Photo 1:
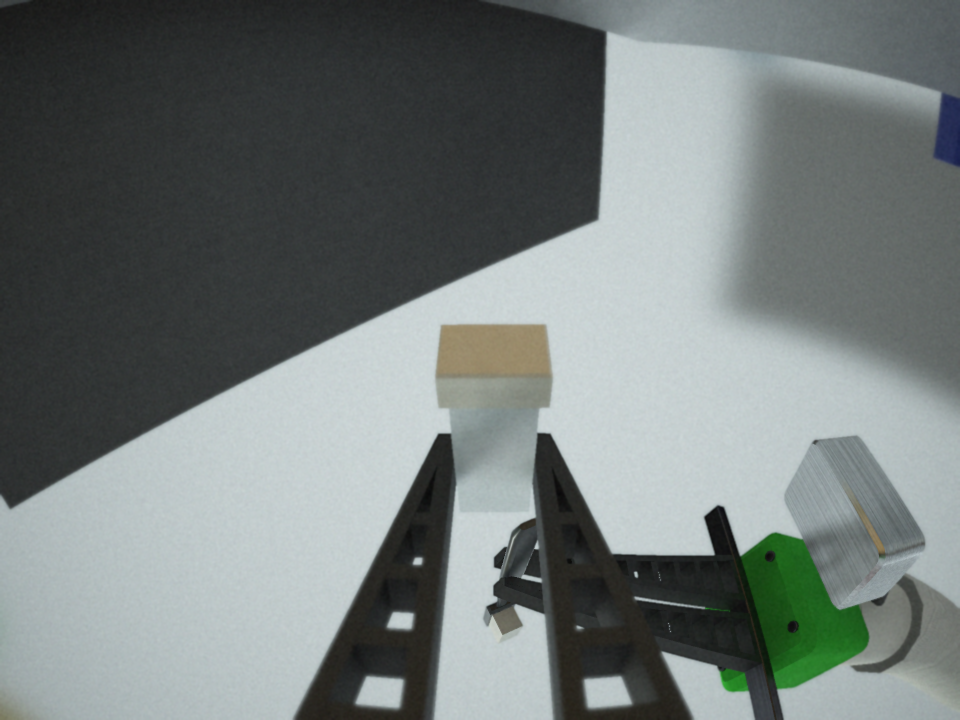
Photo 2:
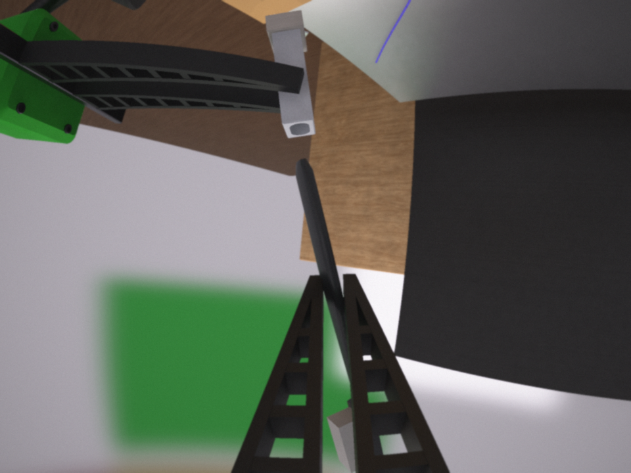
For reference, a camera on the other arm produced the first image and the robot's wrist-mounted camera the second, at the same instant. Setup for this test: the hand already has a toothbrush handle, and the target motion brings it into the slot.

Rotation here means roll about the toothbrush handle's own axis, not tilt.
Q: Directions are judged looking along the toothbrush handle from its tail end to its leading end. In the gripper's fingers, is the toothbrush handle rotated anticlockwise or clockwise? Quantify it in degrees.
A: Clockwise, 27 degrees
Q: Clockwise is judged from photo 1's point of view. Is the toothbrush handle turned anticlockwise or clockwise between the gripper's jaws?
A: Anticlockwise
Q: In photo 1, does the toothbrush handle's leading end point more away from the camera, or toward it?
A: Toward
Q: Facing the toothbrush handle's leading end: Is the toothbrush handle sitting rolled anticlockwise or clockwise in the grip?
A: Anticlockwise
